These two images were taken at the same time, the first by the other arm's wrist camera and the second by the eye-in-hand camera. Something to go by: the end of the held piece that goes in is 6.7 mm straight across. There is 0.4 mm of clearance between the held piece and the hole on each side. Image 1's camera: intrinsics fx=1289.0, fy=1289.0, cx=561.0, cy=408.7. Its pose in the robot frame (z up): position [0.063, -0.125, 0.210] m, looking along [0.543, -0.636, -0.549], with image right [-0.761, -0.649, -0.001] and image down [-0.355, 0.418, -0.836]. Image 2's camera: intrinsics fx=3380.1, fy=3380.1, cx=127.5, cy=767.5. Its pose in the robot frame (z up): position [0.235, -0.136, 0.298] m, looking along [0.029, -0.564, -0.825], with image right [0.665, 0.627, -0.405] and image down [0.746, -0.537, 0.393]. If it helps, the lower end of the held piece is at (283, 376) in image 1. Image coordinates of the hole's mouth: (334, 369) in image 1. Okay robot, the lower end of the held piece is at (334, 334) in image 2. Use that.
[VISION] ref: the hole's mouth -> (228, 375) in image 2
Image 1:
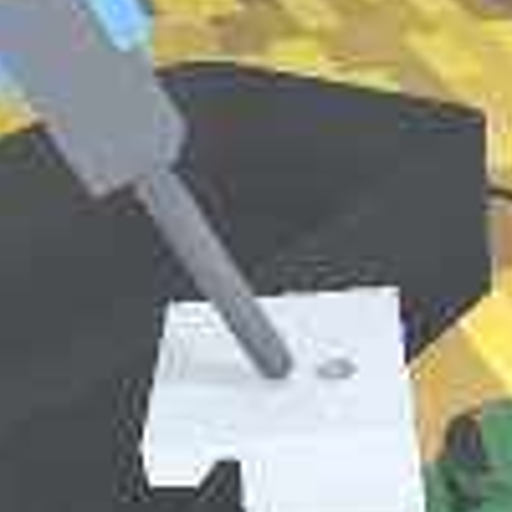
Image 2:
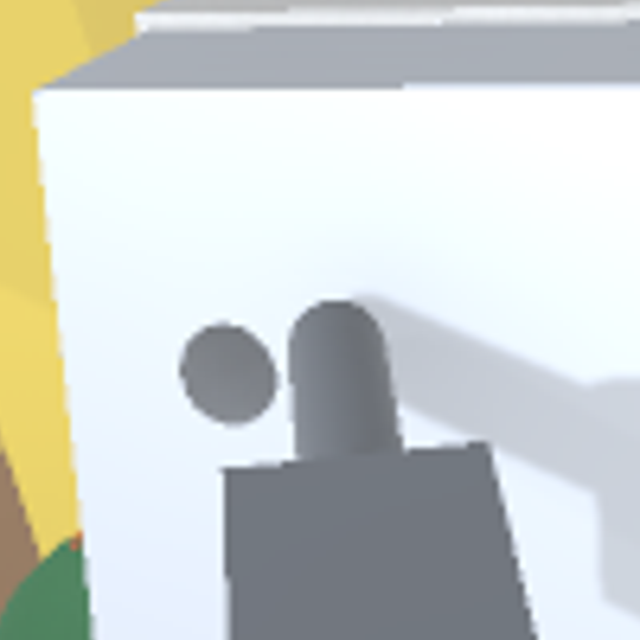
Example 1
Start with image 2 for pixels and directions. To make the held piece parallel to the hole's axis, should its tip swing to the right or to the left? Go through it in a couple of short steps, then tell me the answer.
Tip at (334, 334)
50 mm back along its center line: (370, 608)
If it were straight, that would be at (21, 587)
The difference has a component of 325.9 px to the right
At about 16.65 px/mm, that's 325.9 / 16.65 = 19.6 mm
Its tail end leans asin(19.6 / 50) = 23° that way, so its tip points to the left
Final answer: Right

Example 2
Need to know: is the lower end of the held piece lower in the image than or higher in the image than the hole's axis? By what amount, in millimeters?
Higher, 4.7 mm

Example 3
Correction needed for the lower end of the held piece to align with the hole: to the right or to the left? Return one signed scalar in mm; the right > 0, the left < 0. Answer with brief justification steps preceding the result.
Tip at (334, 334), hole at (228, 375)
Gap along the axis ≈ 1.8 mm
Pushed straight in, it lands at (343, 327)
Its miss has a component of 114.8 px to the right
Scale that way ≈ 13.4 px/mm
Offset = 114.8 / 13.4 = 8.6 mm
Final answer: -8.6
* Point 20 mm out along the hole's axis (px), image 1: (323, 272)
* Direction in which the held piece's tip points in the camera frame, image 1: [0.39, 0.75, 0.53]
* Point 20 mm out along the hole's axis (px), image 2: (113, 464)
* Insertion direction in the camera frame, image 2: [0.41, -0.39, 0.83]
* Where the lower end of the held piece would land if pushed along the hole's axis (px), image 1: (284, 384)

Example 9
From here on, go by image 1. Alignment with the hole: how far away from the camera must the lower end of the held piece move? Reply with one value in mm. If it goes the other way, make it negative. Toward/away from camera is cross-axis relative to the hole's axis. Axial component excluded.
+3.1

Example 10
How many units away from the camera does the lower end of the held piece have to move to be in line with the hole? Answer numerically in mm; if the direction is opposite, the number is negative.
+3.1
